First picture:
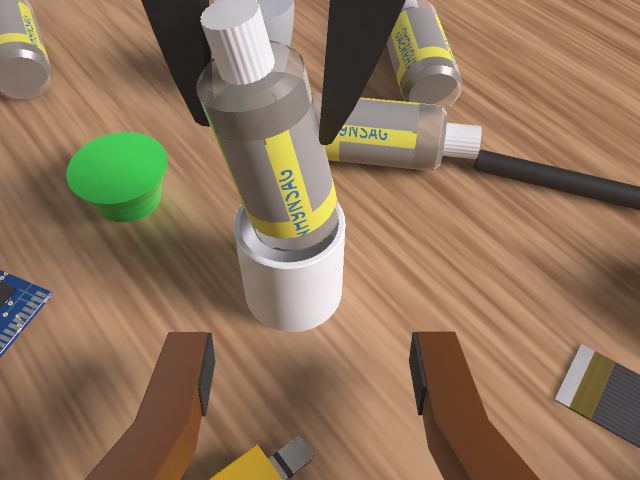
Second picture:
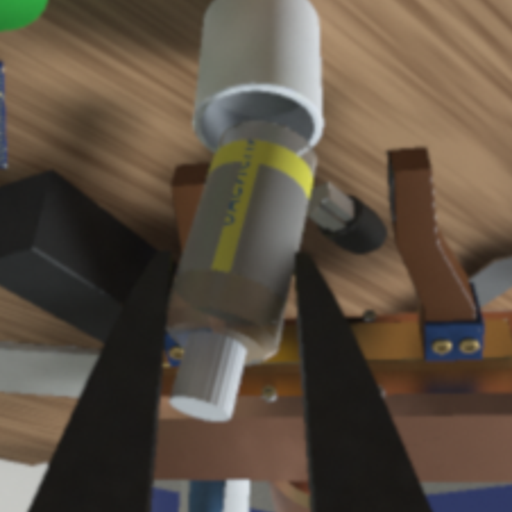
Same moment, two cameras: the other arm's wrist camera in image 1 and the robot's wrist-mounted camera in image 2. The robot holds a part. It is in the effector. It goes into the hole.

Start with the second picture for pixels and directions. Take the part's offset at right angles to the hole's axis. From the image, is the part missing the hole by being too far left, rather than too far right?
No
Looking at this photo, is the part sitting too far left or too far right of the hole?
It's sitting too far right.
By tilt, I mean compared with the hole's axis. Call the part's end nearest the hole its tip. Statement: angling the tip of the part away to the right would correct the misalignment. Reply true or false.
false
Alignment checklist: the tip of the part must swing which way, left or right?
left
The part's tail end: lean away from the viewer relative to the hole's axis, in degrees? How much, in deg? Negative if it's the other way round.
-1
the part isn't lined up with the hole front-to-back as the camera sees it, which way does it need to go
forward, toward the camera
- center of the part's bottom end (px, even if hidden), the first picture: [297, 221]
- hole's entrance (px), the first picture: [289, 221]
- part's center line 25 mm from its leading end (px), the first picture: [274, 149]
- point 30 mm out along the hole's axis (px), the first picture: [284, 137]
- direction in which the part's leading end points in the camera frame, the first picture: [0.18, 0.62, 0.76]
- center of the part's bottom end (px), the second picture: [268, 147]
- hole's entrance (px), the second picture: [257, 128]
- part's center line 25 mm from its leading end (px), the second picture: [243, 241]
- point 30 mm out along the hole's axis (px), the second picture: [253, 246]
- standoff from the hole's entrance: 3.4 mm
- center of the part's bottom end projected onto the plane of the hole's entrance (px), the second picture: [269, 135]
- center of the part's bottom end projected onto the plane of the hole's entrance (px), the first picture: [298, 229]
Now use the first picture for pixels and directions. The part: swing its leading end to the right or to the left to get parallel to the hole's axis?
left
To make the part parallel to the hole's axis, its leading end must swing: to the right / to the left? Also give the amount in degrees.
left, 10°
